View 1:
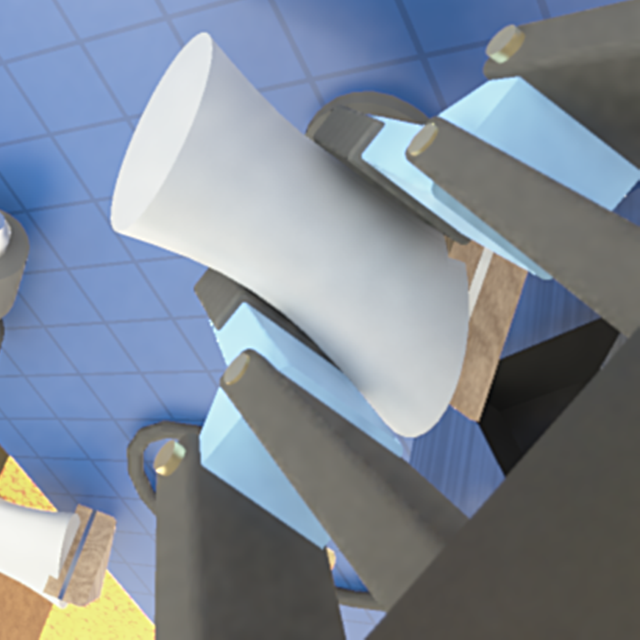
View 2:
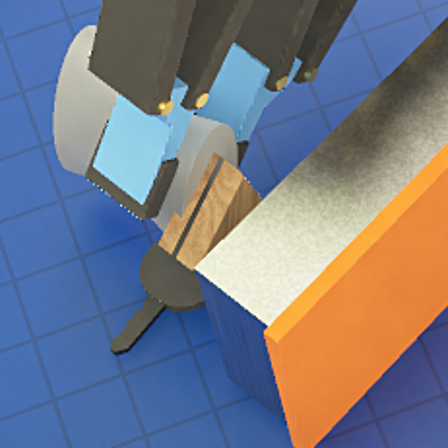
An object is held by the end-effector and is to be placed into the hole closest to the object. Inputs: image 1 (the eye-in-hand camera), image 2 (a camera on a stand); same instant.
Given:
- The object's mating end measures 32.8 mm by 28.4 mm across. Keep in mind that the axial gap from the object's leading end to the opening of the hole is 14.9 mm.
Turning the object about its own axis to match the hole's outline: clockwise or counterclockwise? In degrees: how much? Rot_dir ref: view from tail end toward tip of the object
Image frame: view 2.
Clockwise, 17°

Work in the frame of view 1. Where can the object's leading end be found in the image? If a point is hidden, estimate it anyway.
(465, 343)

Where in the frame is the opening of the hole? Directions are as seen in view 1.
(533, 394)

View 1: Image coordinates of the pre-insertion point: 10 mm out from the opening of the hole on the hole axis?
(487, 360)

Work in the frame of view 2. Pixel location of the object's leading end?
(238, 220)

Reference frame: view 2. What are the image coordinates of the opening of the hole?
(277, 251)

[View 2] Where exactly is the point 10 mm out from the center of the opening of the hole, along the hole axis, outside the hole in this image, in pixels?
(250, 231)

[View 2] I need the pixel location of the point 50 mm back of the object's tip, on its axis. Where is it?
(111, 123)

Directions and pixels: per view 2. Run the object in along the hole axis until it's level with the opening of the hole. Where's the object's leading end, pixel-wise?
(277, 250)

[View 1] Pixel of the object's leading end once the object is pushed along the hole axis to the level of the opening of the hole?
(534, 394)

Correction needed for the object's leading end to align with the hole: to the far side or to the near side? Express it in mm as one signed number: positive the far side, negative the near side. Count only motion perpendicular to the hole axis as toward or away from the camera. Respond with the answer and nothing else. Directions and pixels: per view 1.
+0.2
